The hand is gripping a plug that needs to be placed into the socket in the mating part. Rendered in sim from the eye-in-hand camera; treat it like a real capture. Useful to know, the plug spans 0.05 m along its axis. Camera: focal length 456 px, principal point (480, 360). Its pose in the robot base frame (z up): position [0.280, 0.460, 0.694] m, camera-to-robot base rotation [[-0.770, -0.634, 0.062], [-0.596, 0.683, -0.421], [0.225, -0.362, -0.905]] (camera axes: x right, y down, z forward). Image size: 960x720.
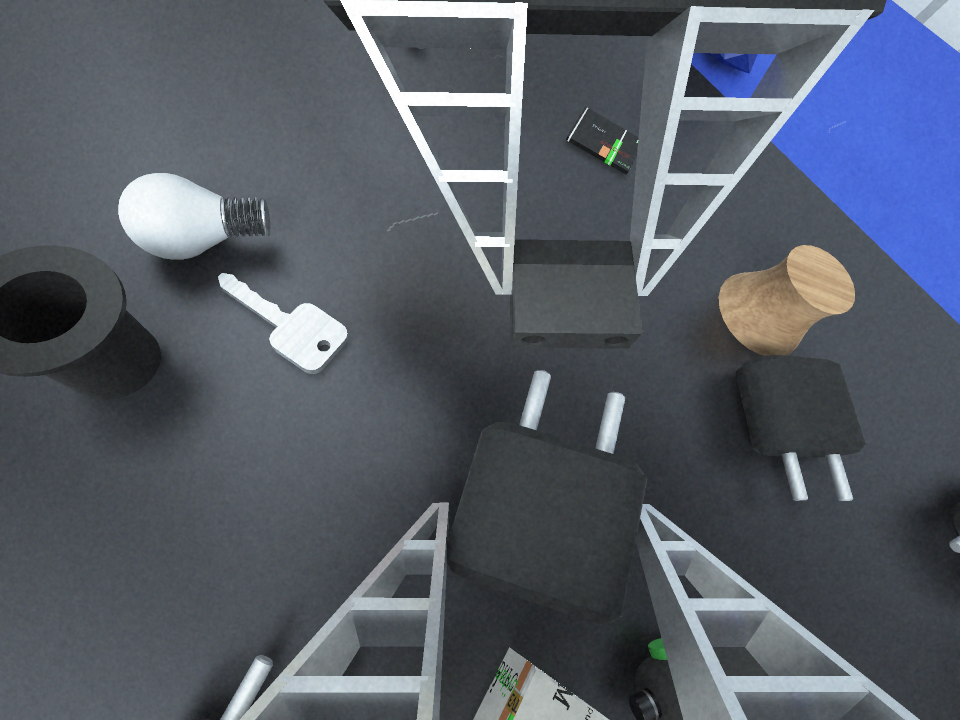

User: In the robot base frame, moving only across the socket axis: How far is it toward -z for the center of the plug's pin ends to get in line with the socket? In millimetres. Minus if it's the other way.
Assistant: -11.5
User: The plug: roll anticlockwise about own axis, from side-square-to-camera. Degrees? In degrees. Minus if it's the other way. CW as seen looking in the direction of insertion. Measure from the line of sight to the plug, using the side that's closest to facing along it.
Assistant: -8
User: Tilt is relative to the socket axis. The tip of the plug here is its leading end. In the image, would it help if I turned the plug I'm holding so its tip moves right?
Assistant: No
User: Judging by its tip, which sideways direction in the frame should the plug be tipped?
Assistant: Left
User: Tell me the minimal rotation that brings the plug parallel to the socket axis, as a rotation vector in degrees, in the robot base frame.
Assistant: [4, 4, 16]
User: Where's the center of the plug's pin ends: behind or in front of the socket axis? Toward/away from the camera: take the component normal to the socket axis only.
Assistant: Behind
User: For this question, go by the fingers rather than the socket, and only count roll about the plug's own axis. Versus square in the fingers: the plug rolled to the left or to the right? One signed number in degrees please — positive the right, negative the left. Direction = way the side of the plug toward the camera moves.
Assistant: 0
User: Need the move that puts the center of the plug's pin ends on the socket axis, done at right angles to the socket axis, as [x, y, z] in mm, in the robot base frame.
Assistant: [4.6, 4.0, 11.5]
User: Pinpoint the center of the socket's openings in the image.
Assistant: (574, 341)
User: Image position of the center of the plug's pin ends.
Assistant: (579, 383)
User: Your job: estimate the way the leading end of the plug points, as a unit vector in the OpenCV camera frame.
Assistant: [0.30, -0.90, 0.31]
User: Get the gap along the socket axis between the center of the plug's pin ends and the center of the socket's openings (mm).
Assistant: 6.3
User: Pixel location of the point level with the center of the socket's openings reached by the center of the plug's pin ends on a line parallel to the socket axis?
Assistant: (578, 359)
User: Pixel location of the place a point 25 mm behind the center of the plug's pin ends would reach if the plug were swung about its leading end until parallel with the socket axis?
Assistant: (587, 486)
